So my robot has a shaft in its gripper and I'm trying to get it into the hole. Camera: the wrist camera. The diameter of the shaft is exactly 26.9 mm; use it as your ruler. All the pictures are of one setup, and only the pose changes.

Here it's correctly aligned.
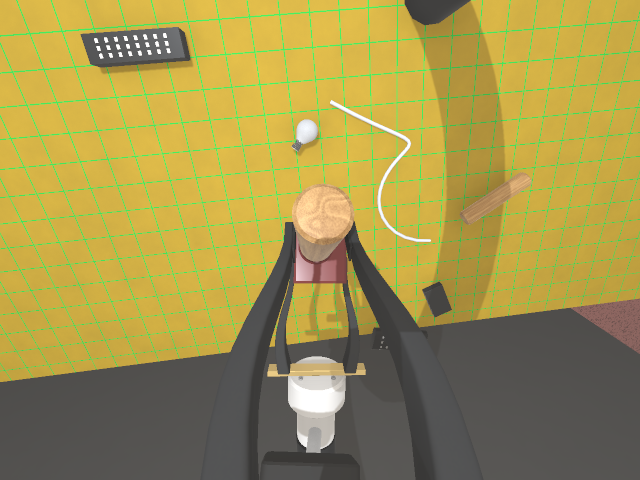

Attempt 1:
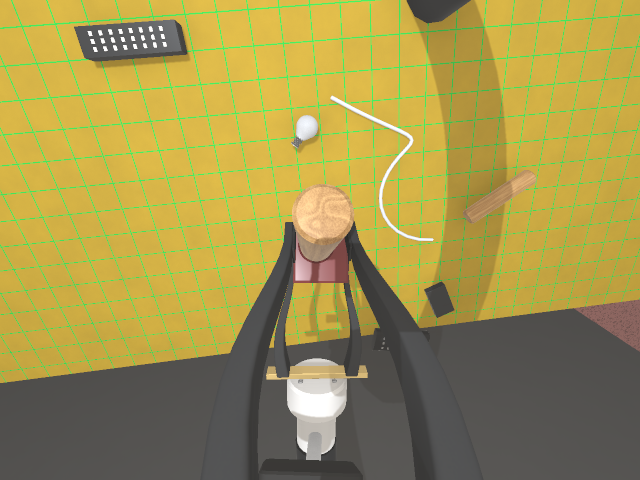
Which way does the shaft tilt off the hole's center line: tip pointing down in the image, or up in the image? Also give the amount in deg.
0°
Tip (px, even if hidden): (316, 245)

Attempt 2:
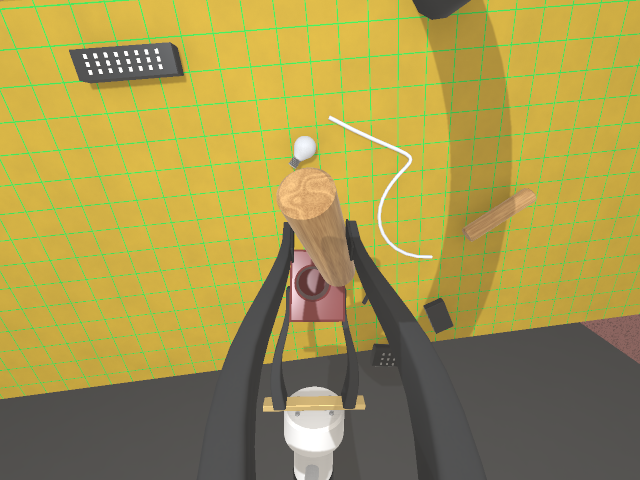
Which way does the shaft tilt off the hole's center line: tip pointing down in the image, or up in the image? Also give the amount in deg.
16° down
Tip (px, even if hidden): (338, 270)
